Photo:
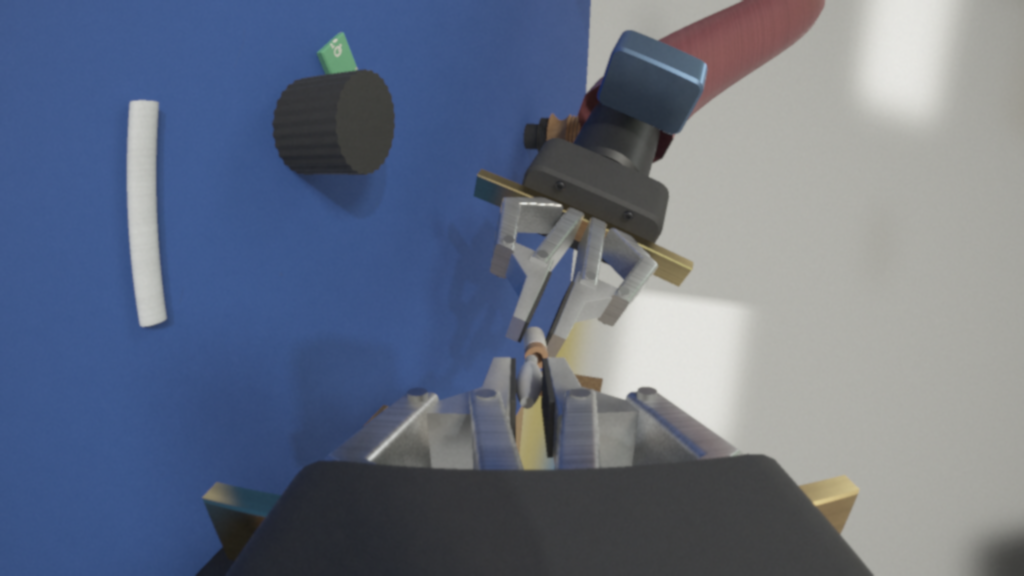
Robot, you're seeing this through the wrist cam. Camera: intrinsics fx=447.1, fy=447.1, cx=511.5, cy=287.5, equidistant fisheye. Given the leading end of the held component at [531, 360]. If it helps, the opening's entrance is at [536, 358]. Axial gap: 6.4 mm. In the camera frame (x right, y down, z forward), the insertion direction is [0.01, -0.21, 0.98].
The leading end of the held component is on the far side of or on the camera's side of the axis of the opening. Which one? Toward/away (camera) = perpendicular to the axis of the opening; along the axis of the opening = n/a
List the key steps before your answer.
Tip at [531, 360], opening at [536, 358]
Gap along the axis ≈ 6.4 mm
Pushed straight in, it lands at [530, 353]
Its miss has a component of 5.1 px towards the camera
Scale that way ≈ 2.74 px/mm
Offset = 5.1 / 2.74 = 1.9 mm
Final answer: camera's side
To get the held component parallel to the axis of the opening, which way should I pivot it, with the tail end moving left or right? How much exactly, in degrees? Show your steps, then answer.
Tip at [531, 360]
30 mm back along its center line: [527, 401]
If it were straight, that would be at [535, 401]
The difference has a component of 7.6 px left
At about 3.81 px/mm, that's 7.6 / 3.81 = 2.0 mm
Its tail end leans asin(2.0 / 30) = 4° that way, so its tip points right
Final answer: right, 4°
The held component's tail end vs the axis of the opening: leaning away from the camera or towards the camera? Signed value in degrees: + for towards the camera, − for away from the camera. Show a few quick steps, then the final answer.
If it were straight, the held component would be seen about 21° from end-on
It's seen about 21° from end-on
Its tail end leans 21 - 21 = 0°
Final answer: 0
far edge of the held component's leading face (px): [531, 366]
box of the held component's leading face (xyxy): [525, 354, 537, 366]
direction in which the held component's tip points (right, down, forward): [0.07, -0.20, 0.98]
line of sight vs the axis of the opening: 21°
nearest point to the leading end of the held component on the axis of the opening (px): [537, 365]
